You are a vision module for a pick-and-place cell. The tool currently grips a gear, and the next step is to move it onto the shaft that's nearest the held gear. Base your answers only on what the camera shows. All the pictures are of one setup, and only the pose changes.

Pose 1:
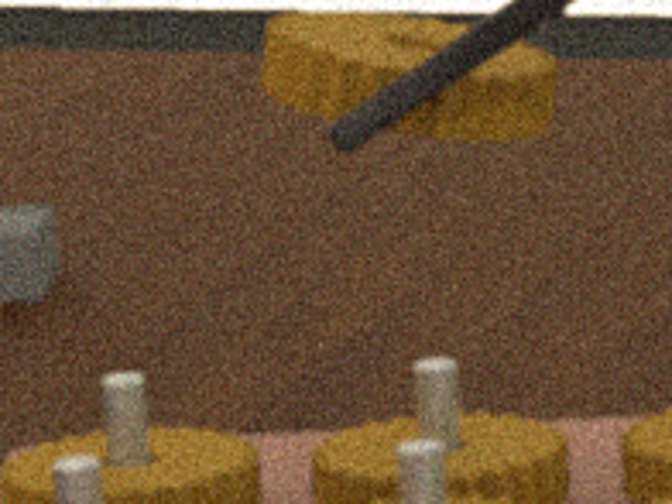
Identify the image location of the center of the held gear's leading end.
[405, 103]

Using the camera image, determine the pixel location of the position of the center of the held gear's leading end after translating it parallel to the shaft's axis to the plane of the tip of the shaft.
[425, 446]

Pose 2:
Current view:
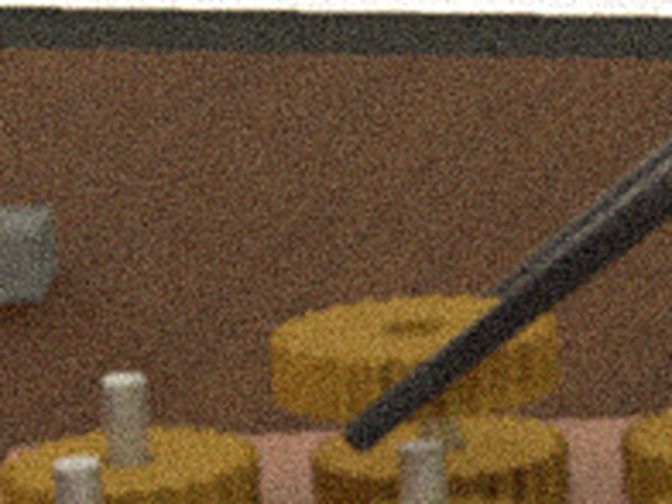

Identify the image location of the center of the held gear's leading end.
[416, 387]

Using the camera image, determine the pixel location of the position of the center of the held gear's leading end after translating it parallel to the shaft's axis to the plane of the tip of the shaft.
[420, 445]

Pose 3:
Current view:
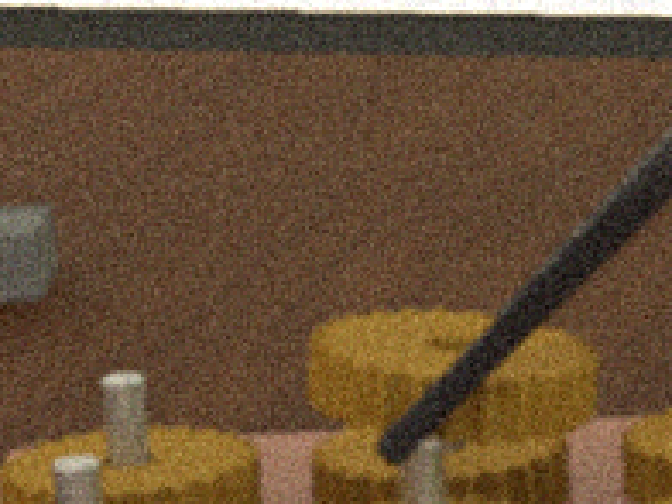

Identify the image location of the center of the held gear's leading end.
[451, 404]

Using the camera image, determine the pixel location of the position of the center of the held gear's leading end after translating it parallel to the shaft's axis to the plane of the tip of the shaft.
[453, 445]

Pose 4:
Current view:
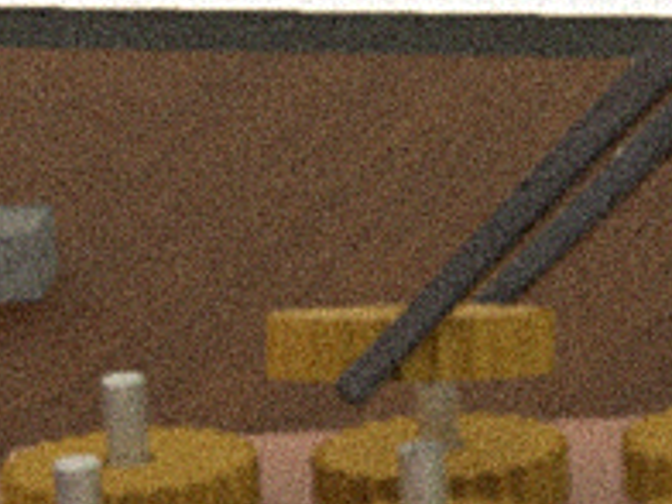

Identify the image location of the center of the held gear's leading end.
[411, 373]

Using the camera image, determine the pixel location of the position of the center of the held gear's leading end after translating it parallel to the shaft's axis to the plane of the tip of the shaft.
[415, 442]

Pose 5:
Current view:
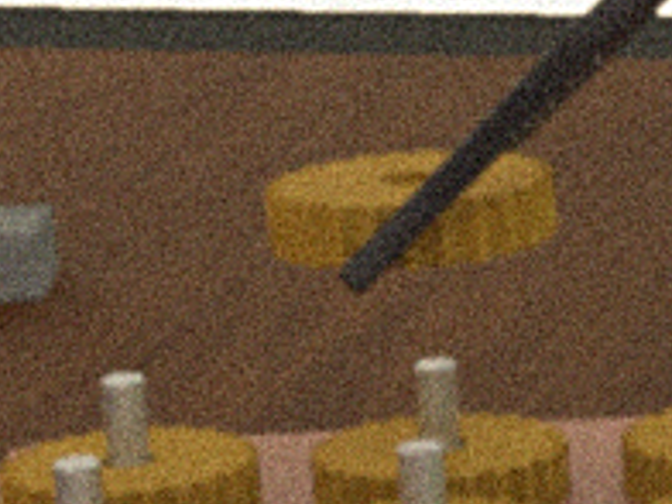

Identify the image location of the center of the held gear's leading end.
[414, 238]

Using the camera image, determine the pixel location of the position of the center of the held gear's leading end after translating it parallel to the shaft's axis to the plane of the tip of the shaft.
[425, 438]
